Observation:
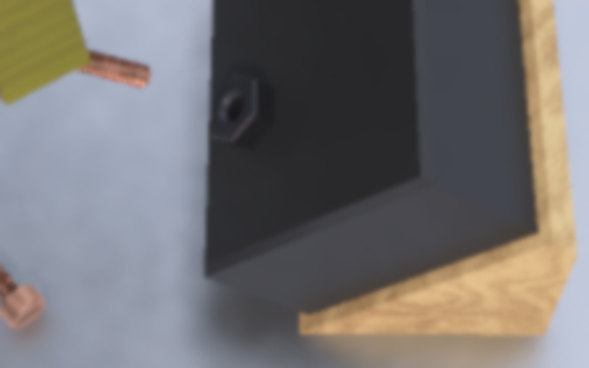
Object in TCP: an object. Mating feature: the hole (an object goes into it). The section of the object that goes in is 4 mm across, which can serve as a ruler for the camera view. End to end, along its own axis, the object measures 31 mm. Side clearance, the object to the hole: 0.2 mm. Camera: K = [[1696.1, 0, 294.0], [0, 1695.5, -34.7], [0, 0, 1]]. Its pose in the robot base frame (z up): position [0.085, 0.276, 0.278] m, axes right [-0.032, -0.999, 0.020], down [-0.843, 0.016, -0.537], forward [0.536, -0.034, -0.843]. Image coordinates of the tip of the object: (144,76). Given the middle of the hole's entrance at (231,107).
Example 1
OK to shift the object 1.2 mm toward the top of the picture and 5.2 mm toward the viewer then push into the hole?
Not yet. That move goes the wrong way. Swing the object's rear end 8 degrees toward the top of the picture and 4 degrees away from the viewer, pivoting on its tip. Shift the object 1.2 mm toward the top of the picture and 5.2 mm away from the viewer. Then guide it straight in.
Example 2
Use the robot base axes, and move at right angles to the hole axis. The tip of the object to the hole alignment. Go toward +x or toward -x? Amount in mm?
+x, 4.1 mm
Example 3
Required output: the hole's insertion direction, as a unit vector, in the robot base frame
[-0.02, -0.72, -0.69]
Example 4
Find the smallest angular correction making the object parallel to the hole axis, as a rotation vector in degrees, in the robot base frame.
[1, 6, -6]
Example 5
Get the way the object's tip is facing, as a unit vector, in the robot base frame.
[0.13, -0.73, -0.67]
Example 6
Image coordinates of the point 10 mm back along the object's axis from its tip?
(95,63)
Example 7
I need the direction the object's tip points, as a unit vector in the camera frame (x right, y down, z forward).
[0.71, 0.24, 0.66]
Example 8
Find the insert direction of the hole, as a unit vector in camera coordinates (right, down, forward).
[0.71, 0.38, 0.60]
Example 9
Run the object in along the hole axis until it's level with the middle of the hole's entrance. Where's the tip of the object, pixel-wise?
(245,121)
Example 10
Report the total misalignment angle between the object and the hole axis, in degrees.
9 degrees
